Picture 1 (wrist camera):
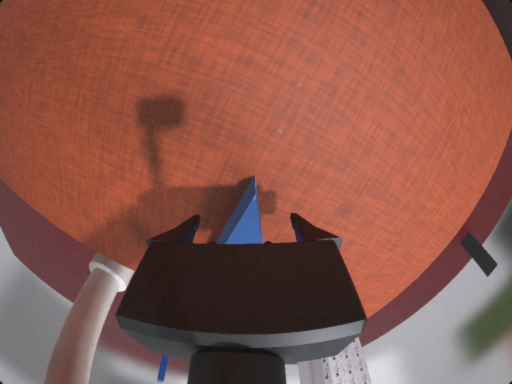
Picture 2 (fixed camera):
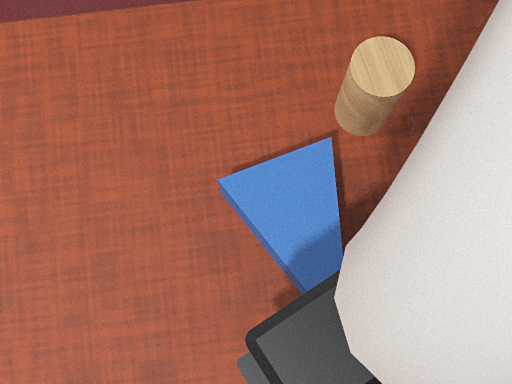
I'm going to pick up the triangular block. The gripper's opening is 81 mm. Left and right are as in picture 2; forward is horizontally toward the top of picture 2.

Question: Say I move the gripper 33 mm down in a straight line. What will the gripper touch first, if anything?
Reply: Nothing
